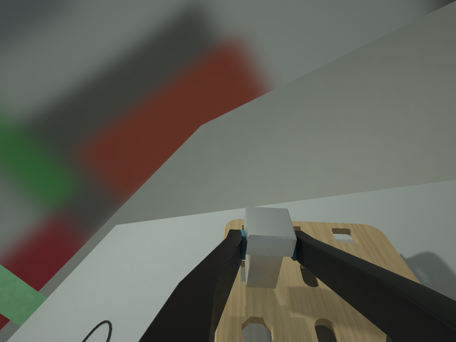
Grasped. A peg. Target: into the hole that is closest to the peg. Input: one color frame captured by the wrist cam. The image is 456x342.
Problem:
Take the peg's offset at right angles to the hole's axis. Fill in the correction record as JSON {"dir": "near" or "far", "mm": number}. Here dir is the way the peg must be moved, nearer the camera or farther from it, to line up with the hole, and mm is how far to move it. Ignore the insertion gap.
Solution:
{"dir": "far", "mm": 14}
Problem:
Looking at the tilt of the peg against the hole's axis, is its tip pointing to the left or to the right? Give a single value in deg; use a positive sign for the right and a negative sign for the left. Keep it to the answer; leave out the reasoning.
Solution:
-3
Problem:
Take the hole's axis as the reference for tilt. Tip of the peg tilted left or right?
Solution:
Left
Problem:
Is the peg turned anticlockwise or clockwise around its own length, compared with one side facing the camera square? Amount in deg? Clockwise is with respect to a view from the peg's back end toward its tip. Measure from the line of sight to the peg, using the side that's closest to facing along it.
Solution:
Anticlockwise, 14°
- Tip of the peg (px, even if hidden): (259, 276)
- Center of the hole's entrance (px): (253, 271)
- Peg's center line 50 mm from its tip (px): (269, 221)
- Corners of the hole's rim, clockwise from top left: (240, 260), (265, 261), (268, 282), (240, 281)
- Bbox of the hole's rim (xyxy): [240, 260, 268, 282]
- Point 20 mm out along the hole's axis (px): (255, 251)
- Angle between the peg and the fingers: 60°
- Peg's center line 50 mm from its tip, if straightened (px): (265, 218)
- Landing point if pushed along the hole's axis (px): (258, 287)
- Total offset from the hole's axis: 15 mm
